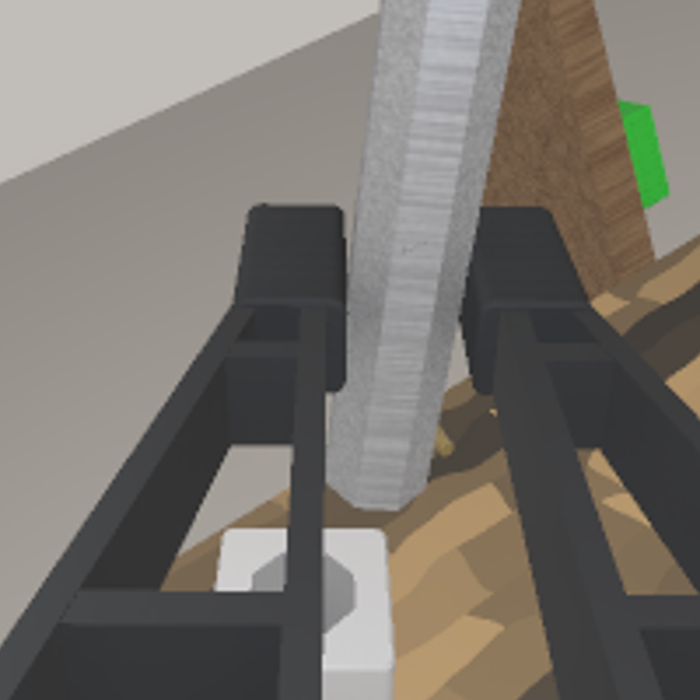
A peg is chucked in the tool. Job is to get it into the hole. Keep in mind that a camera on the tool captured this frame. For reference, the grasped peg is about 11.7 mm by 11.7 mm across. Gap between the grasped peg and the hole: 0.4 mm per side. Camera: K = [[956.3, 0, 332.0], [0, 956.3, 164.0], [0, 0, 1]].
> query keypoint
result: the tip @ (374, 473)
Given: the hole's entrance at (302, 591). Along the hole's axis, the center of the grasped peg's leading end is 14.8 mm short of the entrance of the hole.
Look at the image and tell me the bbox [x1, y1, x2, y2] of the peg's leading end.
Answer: [329, 440, 418, 509]

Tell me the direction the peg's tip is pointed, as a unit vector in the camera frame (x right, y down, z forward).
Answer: [-0.09, 0.87, 0.48]

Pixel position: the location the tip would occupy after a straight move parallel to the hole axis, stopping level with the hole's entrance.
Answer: (370, 567)

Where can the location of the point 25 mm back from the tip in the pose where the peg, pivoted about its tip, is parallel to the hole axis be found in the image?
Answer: (380, 290)

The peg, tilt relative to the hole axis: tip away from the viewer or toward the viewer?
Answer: away

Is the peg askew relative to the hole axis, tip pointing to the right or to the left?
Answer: left

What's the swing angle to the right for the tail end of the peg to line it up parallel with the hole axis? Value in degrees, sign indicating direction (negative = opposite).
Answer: -5

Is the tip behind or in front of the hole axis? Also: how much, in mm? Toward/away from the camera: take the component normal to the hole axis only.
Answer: 3.9 mm behind

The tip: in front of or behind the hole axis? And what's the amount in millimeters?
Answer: 3.9 mm behind
